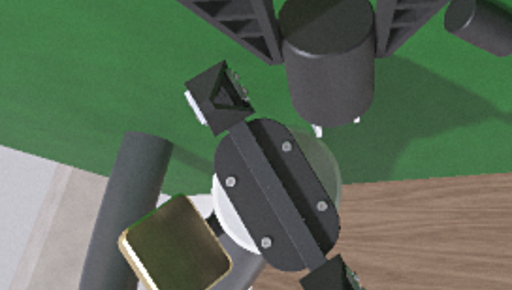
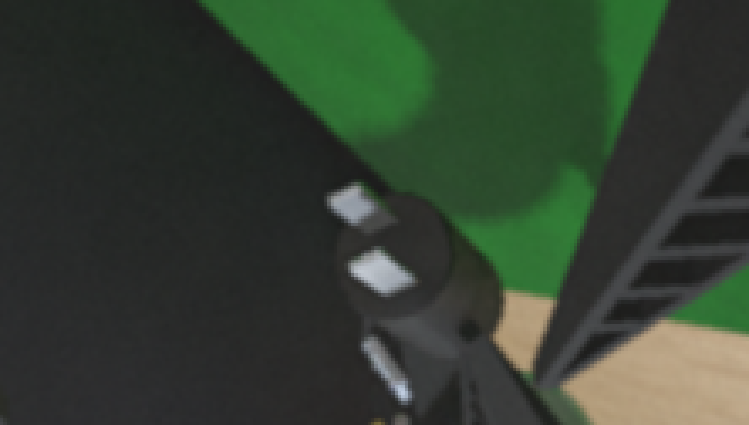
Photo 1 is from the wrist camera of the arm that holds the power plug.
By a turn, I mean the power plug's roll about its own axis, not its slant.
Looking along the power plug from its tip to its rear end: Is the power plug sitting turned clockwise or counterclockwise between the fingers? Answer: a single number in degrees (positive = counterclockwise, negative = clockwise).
-18.9

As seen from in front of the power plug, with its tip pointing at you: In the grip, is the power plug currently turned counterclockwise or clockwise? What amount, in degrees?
18.9° clockwise
